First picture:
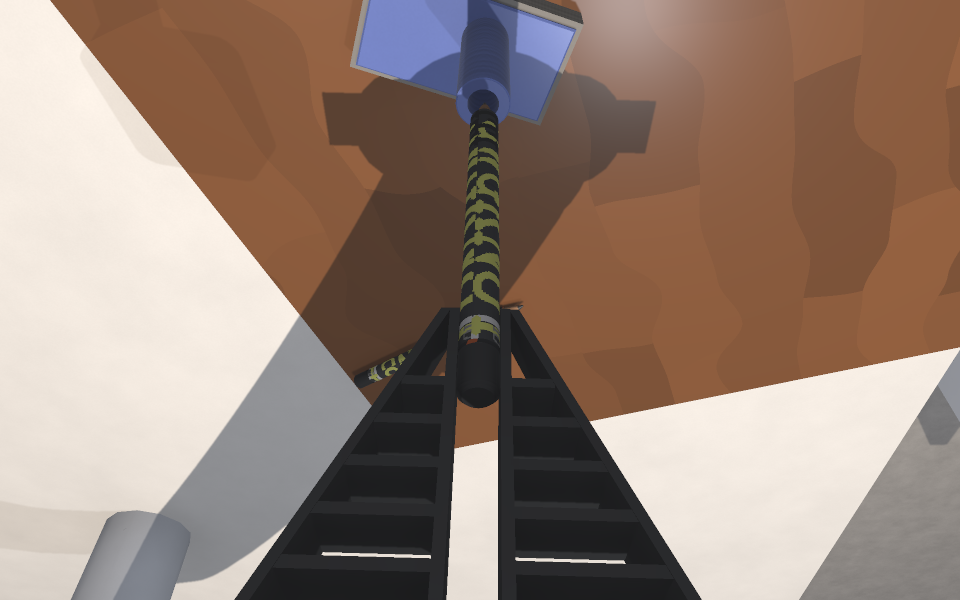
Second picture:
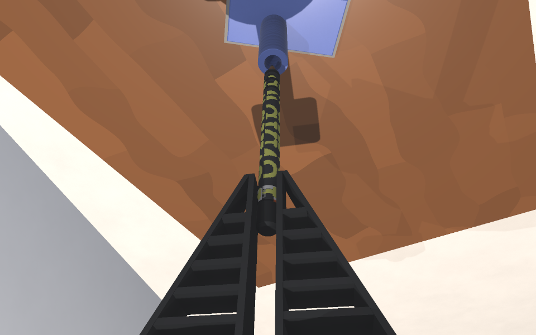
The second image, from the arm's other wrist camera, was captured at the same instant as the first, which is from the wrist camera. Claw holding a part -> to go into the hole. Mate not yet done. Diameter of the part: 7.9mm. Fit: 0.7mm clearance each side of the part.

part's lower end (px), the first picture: [484, 103]
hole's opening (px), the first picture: [483, 104]
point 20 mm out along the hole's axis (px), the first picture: [481, 139]
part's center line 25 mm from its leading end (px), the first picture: [483, 149]
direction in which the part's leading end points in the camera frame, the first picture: [0.02, -0.70, 0.72]
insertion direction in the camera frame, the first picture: [0.02, -0.70, 0.72]
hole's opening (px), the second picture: [272, 63]
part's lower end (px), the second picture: [272, 65]
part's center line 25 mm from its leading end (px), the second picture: [271, 91]
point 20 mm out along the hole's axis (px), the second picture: [272, 83]
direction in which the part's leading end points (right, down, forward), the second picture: [0.02, -0.70, 0.72]
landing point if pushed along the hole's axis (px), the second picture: [272, 64]
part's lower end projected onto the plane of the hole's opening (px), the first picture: [484, 101]
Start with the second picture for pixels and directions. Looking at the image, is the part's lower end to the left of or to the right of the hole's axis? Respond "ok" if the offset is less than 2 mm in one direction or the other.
ok
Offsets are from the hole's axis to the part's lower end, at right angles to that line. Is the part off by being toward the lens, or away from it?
Away from the lens, 0.8 mm.
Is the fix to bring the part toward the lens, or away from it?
Toward the lens, 0.8 mm.
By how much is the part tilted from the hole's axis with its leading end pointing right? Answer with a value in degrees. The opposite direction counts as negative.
0.2
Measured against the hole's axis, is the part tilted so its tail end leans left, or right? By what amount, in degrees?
0.2 degrees left
